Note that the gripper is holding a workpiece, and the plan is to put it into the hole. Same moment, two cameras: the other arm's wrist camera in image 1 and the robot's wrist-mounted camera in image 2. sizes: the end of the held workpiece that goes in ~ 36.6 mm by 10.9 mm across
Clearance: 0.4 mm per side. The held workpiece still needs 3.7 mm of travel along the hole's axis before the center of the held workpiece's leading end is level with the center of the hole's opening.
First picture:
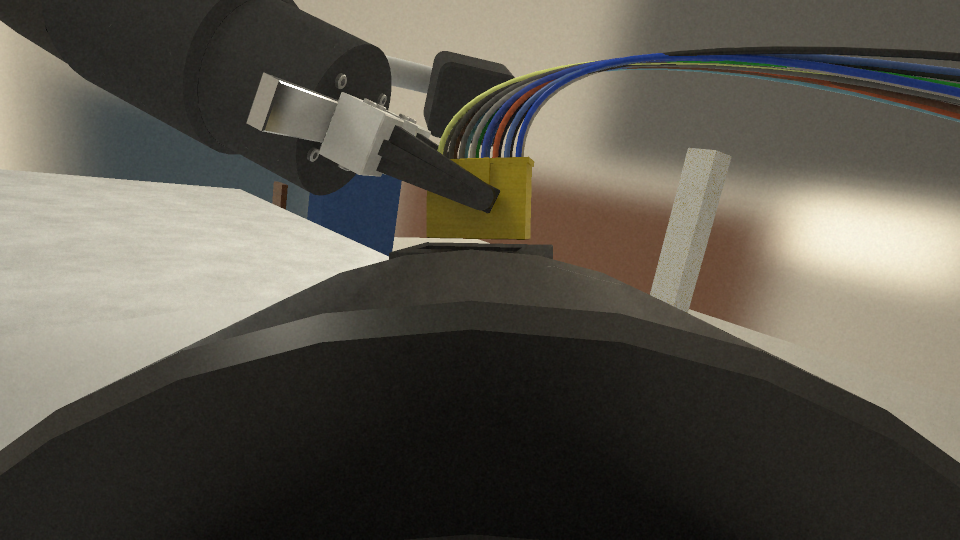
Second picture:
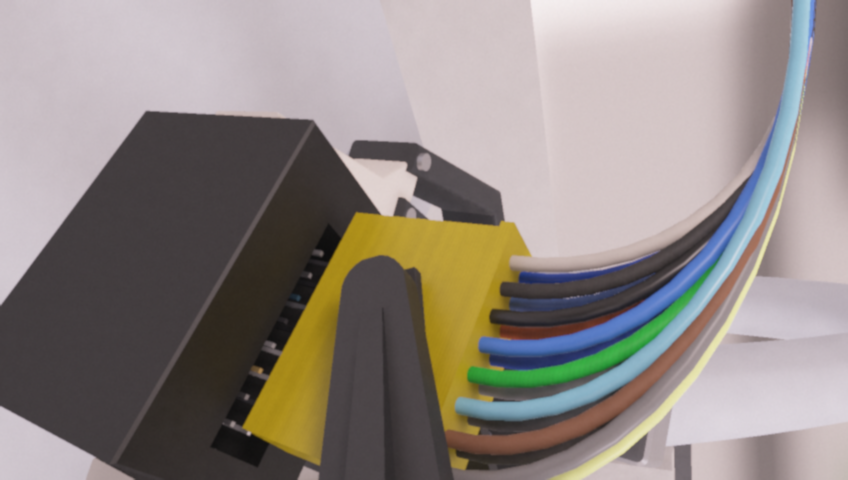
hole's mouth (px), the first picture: (469, 248)
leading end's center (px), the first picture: (478, 238)
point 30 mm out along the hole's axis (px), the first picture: (469, 165)
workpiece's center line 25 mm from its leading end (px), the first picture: (479, 169)
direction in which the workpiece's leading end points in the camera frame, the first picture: [-0.01, 1.00, 0.09]
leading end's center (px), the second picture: (321, 327)
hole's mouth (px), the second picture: (294, 341)
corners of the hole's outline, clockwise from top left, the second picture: (328, 222), (359, 259), (257, 467), (209, 447)
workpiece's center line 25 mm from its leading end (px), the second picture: (460, 360)
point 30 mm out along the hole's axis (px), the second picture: (464, 391)
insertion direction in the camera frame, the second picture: [-0.86, -0.14, 0.49]
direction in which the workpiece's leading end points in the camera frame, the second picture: [-0.83, -0.10, 0.55]
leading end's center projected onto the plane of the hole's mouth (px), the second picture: (304, 322)
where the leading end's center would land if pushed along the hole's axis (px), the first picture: (478, 248)

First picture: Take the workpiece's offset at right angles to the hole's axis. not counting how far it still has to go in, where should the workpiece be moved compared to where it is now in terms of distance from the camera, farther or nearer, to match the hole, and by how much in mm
farther, 1.0 mm

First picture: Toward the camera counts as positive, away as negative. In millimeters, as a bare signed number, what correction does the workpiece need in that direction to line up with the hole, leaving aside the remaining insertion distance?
-1.0

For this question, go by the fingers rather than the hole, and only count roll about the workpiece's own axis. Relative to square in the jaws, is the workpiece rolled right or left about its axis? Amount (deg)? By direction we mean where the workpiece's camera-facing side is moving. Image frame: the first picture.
left, 4 deg

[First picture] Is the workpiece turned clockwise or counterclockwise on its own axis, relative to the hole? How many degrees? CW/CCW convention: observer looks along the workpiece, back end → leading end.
clockwise, 1 deg

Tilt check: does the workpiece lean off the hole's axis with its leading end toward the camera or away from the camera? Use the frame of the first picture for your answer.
toward

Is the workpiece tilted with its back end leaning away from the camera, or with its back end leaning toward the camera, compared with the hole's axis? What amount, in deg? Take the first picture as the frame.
away, 4 deg

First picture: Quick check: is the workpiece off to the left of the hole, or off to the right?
It's off to the right.

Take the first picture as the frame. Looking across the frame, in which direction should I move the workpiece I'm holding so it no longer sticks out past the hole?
To the left.
